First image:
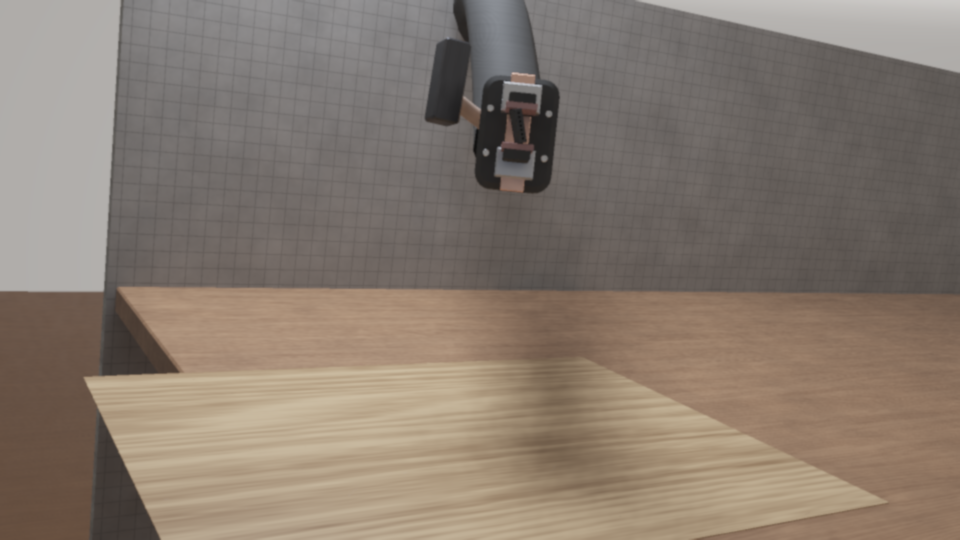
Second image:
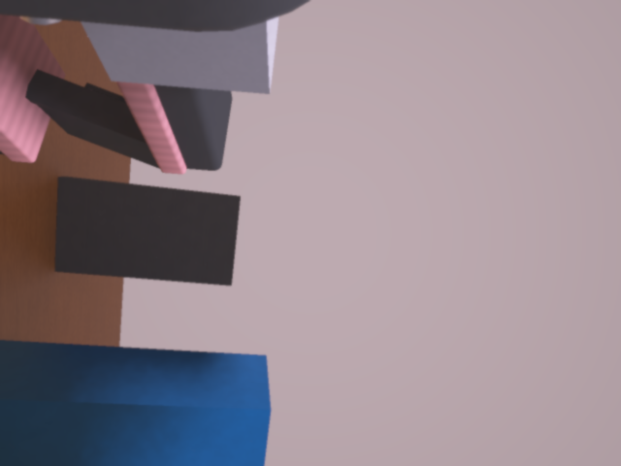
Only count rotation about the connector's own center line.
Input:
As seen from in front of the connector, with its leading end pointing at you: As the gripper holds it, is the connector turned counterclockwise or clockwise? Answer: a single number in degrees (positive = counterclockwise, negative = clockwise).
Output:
16

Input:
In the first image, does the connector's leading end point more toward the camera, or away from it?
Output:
Toward

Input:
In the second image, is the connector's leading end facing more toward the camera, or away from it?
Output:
Away
